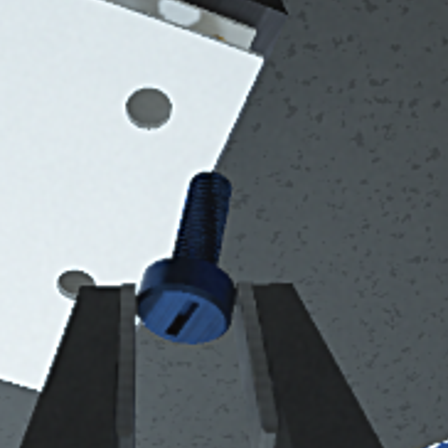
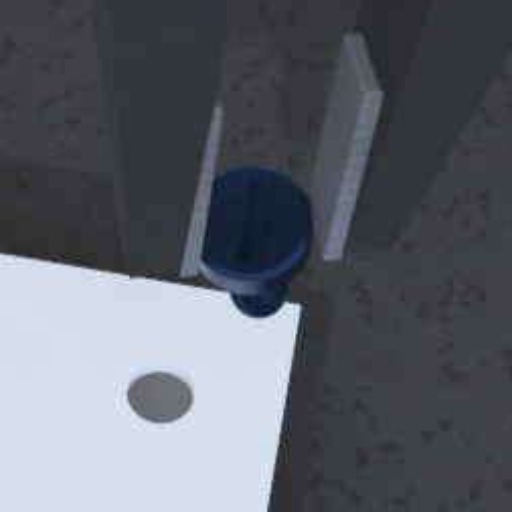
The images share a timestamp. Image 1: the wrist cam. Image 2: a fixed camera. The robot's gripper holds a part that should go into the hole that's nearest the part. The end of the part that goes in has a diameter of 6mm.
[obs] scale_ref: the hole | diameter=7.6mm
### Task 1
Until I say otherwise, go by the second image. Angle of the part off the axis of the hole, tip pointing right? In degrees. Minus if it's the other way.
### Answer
6
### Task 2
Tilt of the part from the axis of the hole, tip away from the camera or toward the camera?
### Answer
Away
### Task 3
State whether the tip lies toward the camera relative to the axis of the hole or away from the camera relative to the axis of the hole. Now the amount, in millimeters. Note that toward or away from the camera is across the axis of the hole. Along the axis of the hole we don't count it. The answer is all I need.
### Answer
1.7 mm away
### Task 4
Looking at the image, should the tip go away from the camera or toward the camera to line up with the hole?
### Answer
Toward
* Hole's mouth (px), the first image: (148, 108)
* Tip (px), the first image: (210, 185)
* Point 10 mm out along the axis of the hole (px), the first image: (146, 138)
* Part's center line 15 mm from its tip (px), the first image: (192, 270)
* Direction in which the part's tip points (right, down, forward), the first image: [0.21, -0.63, 0.75]
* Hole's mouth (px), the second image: (160, 393)
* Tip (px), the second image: (259, 292)
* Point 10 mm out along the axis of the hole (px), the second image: (164, 349)
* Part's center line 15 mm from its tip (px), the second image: (252, 245)
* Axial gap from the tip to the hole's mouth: 21.4 mm
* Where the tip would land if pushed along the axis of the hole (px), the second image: (242, 391)
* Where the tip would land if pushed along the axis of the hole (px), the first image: (205, 115)
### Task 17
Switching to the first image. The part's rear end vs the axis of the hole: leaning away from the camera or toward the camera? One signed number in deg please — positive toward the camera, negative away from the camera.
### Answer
-13
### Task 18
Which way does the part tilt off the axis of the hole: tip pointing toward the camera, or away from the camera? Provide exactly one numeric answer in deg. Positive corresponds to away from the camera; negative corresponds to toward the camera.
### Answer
-13
